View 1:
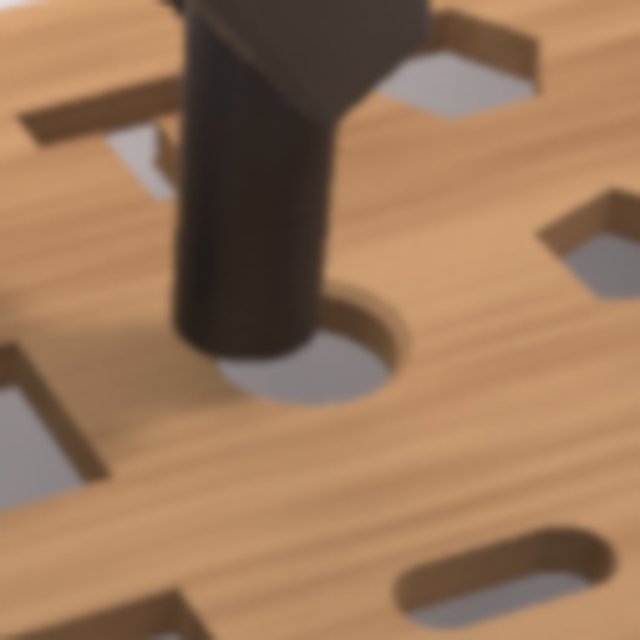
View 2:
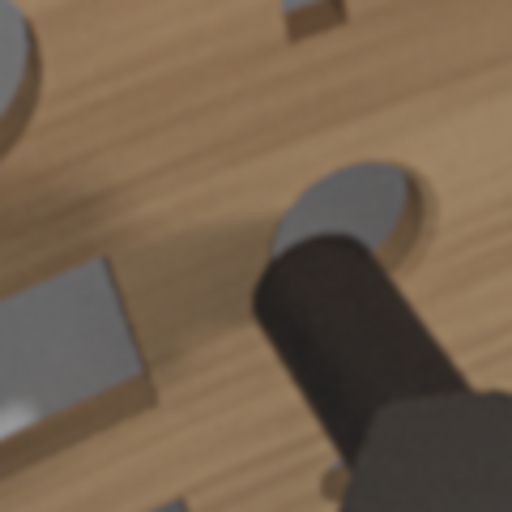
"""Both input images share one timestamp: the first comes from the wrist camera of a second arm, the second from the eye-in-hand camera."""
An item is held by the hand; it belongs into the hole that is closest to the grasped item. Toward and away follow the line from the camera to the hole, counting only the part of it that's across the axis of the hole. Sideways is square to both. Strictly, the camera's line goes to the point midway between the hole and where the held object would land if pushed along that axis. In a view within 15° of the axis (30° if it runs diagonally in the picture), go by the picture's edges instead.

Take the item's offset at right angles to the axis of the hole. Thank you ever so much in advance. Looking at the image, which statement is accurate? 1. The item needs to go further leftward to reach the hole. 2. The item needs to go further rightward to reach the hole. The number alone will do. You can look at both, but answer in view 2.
2

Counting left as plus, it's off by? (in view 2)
6 mm

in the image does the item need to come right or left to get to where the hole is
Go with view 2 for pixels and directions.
right
